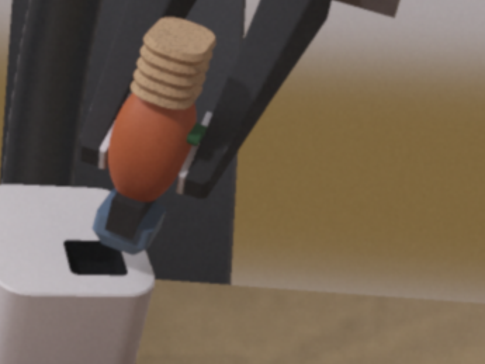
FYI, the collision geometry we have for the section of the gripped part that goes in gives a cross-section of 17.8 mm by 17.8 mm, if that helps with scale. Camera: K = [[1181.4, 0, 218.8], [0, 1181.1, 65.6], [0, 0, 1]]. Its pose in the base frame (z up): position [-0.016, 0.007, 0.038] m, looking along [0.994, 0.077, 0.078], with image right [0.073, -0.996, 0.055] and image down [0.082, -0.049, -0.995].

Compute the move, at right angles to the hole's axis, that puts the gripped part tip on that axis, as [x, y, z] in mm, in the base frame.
[0.3, 7.1, 1.9]
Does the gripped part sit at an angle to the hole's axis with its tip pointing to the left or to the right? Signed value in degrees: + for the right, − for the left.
-3
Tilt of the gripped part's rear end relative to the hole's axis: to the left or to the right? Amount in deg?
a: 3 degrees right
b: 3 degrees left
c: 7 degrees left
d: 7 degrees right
a
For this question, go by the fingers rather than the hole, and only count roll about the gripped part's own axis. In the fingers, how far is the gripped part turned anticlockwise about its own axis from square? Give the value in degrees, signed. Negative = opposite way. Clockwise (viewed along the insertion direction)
0
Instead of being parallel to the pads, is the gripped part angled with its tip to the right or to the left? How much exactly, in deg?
Left, 3 degrees
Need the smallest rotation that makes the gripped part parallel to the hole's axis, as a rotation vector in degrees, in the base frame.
[-2, -2, -2]
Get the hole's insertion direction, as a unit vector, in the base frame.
[0.47, 0.21, -0.86]
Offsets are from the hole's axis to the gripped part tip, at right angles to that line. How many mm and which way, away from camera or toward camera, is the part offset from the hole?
2 mm toward the camera.
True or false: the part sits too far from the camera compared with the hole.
False
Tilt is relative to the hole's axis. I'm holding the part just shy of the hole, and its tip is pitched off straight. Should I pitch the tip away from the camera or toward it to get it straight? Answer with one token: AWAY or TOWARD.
AWAY
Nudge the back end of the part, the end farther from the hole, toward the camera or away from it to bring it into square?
Toward the camera
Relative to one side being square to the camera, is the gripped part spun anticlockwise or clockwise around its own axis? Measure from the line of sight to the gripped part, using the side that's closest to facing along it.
Clockwise
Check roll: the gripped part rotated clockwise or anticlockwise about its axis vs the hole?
Clockwise
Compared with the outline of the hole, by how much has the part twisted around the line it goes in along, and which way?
Clockwise, 30°.
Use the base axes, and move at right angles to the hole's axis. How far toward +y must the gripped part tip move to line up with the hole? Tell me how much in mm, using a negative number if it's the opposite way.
+7
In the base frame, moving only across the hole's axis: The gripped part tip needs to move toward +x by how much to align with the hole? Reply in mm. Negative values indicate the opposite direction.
0
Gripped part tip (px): [123, 240]
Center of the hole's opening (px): [95, 257]
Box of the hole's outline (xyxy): [62, 239, 129, 276]
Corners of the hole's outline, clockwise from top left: [62, 239], [118, 241], [129, 276], [70, 275]
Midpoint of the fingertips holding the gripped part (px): [140, 172]
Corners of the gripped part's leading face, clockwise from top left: [111, 225], [146, 238], [135, 256], [99, 242]
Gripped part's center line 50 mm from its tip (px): [164, 96]
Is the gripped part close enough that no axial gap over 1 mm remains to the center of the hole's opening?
No
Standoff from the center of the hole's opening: 9 mm
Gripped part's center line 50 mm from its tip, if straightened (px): [155, 96]
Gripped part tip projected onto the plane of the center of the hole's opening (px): [117, 265]
